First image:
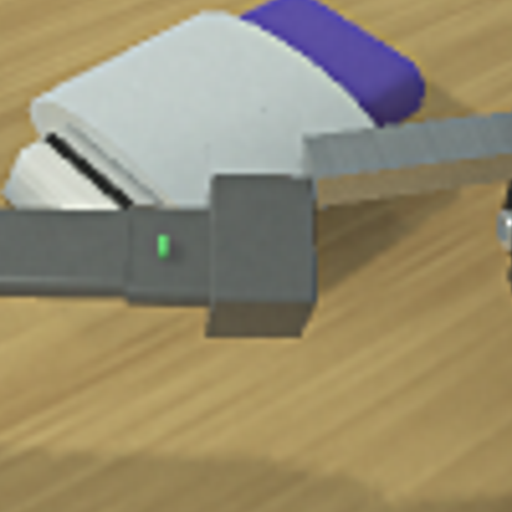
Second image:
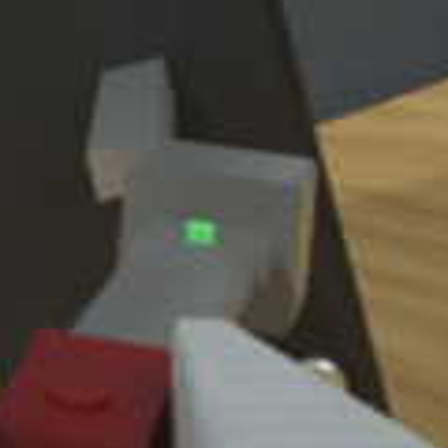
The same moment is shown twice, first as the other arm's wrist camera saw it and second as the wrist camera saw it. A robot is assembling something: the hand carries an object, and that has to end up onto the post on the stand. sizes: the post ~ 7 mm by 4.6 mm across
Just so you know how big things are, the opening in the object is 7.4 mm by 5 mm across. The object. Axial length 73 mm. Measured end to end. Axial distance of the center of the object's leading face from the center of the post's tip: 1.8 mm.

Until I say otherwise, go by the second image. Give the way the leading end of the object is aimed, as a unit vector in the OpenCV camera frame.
[0.22, 0.02, 0.98]

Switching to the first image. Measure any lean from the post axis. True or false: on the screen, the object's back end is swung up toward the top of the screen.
True

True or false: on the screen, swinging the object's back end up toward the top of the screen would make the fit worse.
True

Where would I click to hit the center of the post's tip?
(309, 171)

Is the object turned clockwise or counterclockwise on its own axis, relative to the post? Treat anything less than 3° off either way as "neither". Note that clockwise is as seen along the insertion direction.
Clockwise

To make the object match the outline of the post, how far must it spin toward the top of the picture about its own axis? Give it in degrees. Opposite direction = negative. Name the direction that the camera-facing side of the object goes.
20.1

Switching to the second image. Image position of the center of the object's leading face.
(227, 218)

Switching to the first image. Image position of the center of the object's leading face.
(306, 258)

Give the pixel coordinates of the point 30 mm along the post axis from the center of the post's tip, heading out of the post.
(49, 205)

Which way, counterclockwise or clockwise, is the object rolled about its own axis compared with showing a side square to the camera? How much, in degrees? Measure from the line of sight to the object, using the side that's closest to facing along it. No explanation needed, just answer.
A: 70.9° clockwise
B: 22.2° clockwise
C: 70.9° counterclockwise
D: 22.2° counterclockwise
D

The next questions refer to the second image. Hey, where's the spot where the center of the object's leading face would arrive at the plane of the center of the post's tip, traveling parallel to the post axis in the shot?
(226, 213)

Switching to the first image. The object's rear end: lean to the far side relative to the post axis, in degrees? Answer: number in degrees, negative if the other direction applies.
3.7

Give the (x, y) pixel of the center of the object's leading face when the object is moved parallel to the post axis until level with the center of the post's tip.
(321, 256)

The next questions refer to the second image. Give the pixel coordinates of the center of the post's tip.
(129, 167)

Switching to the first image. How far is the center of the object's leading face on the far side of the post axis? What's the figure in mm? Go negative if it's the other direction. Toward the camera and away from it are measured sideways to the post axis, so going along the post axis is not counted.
-1

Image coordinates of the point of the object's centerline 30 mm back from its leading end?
(43, 252)

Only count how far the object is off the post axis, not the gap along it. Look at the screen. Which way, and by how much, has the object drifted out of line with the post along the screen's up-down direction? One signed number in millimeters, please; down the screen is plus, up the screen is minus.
+10 mm

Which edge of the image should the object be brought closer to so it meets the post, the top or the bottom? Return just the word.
top

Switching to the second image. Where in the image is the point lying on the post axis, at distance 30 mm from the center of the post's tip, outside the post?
(120, 253)

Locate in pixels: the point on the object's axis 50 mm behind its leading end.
(120, 381)

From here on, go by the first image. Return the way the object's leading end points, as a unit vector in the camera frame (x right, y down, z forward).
[1.00, 0.02, 0.06]

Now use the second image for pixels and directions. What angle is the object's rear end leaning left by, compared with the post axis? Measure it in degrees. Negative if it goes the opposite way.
9.7

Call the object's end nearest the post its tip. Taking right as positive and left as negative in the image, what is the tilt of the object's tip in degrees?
9.7°
